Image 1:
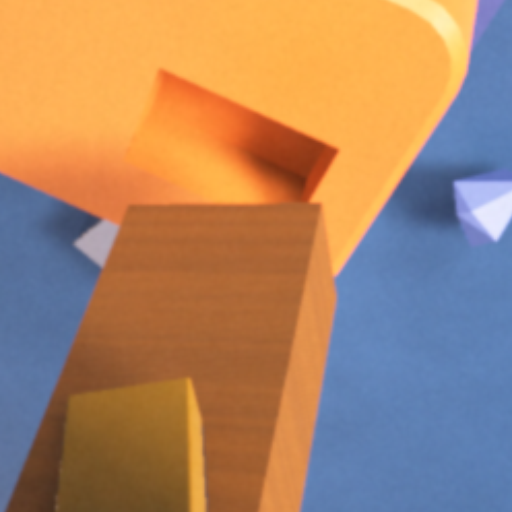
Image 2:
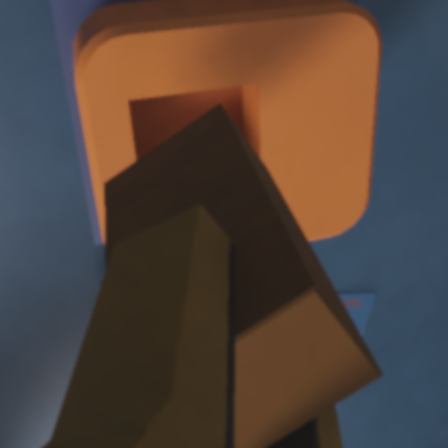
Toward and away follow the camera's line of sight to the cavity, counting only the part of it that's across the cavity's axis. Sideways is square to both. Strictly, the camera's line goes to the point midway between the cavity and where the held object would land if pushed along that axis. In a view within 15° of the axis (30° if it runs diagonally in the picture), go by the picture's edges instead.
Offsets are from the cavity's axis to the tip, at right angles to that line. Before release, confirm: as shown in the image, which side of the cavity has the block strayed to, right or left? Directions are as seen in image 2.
Left

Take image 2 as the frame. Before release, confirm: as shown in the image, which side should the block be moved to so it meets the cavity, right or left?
Right

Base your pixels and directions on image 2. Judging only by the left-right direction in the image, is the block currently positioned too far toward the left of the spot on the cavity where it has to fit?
Yes

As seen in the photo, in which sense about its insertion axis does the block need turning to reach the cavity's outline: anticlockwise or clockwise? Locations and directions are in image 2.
clockwise

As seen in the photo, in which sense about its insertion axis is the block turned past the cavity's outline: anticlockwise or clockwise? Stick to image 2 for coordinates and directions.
anticlockwise

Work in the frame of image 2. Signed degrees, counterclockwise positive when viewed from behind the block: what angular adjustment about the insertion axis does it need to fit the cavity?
-30

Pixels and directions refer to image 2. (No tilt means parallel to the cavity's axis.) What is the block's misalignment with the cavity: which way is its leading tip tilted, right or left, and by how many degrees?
Right, 3 degrees

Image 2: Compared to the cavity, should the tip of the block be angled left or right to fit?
Left.

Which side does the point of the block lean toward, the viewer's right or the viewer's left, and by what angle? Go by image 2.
The viewer's right, 3°
